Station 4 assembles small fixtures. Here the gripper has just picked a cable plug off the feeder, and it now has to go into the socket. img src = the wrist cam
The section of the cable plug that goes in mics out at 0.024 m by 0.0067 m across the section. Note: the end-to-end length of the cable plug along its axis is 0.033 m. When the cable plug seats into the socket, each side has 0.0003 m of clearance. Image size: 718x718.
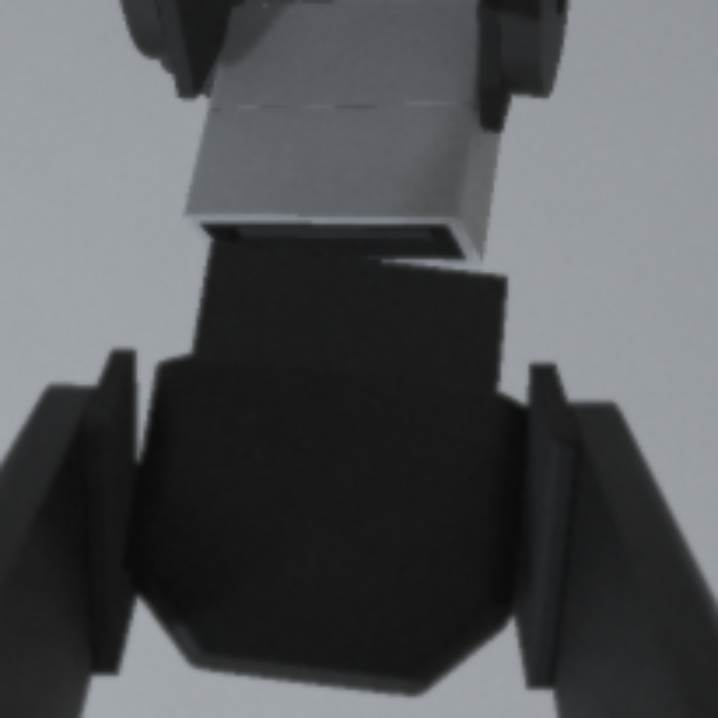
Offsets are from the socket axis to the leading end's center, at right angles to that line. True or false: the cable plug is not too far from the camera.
True
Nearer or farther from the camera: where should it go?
farther
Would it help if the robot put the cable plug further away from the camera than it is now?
Yes
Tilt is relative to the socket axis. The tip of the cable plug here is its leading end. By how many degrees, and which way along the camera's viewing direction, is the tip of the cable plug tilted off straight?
3° away from the camera
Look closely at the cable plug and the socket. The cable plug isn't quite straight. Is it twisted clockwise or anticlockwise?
clockwise
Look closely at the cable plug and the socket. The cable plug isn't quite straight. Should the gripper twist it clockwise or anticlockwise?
anticlockwise
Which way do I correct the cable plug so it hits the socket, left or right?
left
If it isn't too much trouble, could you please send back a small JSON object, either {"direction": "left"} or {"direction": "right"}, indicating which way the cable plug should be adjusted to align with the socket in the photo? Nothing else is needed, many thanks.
{"direction": "left"}
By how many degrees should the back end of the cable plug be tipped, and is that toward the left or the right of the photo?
2°, toward the left.
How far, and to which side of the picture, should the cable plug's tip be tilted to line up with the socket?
2° to the right
